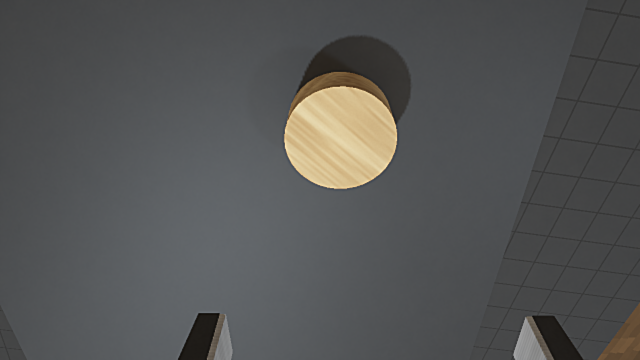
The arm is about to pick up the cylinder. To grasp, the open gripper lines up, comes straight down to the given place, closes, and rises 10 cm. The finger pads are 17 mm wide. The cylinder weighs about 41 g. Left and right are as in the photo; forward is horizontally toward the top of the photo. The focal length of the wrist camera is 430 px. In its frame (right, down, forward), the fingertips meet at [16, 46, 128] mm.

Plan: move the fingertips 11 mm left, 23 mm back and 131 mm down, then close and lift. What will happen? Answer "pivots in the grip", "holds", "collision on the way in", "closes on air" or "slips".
slips

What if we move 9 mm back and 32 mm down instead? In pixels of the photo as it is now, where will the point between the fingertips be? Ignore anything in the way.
[364, 280]

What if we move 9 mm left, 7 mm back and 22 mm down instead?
[341, 294]

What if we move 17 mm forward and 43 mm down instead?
[366, 204]

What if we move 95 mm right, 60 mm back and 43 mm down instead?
[566, 350]

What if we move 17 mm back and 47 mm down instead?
[360, 268]

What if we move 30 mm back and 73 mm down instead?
[356, 251]

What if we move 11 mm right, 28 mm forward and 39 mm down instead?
[401, 186]
